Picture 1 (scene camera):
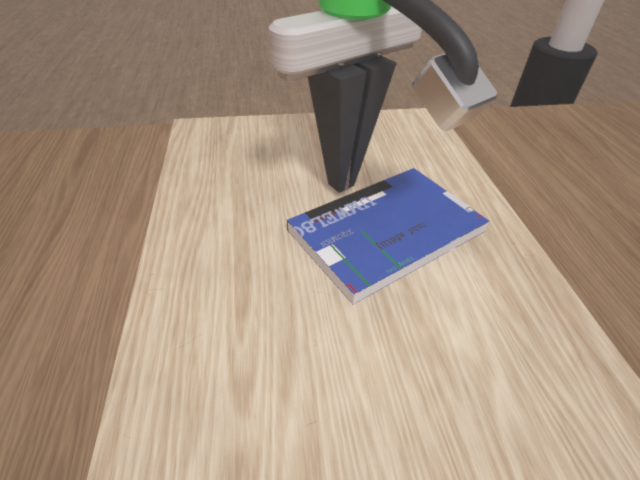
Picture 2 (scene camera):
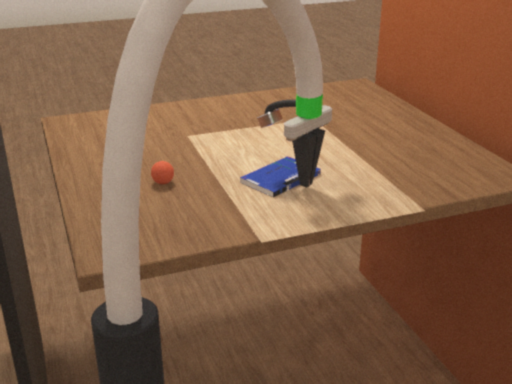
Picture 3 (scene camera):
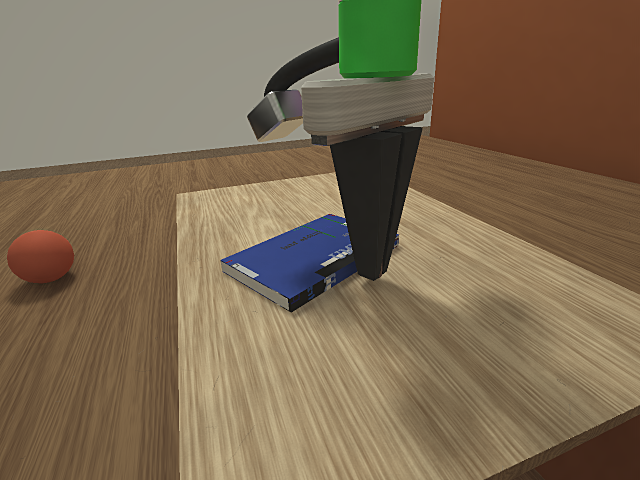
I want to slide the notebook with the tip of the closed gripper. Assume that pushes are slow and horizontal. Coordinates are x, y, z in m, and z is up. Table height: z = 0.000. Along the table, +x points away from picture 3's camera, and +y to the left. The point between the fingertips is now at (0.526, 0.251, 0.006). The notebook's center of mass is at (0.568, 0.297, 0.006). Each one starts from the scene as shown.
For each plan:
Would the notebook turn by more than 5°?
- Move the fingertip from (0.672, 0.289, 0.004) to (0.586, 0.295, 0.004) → Yes.
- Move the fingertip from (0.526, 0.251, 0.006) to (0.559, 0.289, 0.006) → No.
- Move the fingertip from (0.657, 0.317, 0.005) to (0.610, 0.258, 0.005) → Yes.
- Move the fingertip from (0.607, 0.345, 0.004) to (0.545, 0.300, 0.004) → Yes.
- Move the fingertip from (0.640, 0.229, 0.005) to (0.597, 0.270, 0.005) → No.
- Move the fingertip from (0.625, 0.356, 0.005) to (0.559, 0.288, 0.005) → No.
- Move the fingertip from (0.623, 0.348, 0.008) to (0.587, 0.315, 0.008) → No.
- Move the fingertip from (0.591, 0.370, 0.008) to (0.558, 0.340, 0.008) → Yes.
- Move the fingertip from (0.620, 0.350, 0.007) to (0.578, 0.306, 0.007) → No.
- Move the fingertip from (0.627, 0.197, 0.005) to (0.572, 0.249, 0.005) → Yes.
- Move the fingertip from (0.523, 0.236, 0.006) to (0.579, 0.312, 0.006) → No.
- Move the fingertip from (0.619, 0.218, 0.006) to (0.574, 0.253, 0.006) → Yes.
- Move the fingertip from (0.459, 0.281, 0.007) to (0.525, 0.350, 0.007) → Yes.
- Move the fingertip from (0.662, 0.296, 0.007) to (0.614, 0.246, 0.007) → Yes.
